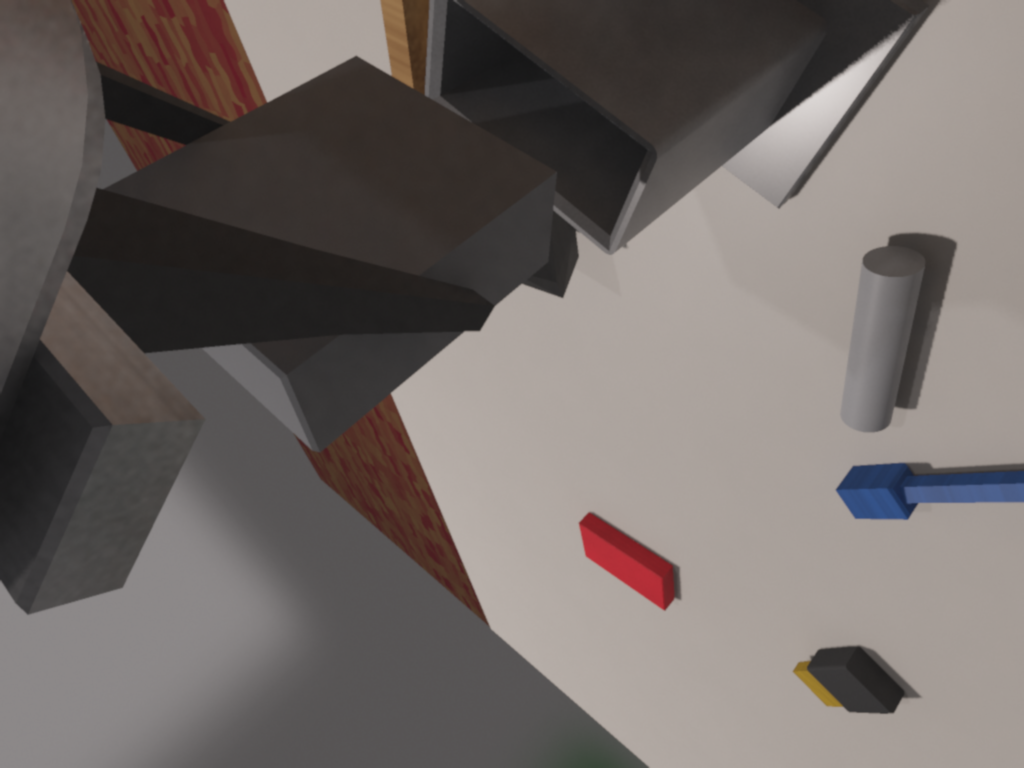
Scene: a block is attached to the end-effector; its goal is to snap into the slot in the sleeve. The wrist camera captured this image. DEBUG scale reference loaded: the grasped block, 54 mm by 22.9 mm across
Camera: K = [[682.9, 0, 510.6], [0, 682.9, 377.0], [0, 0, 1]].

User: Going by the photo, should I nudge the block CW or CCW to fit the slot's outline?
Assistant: Nudge it 9.5° CW.
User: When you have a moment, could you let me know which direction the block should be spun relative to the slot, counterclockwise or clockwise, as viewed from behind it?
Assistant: Clockwise
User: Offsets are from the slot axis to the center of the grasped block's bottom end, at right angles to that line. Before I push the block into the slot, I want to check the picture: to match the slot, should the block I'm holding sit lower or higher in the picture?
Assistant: lower
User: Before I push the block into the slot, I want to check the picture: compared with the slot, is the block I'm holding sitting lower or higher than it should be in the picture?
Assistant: higher
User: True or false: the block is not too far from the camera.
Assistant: True
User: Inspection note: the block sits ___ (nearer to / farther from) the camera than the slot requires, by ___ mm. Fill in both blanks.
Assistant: Nearer to, 0.7 mm
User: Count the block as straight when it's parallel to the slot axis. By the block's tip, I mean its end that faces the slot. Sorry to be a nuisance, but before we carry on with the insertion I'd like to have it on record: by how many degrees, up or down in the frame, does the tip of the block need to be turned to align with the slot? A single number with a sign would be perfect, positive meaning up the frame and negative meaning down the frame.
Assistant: -1.9°
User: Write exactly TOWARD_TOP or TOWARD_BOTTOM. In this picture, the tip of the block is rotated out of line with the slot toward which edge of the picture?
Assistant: TOWARD_TOP
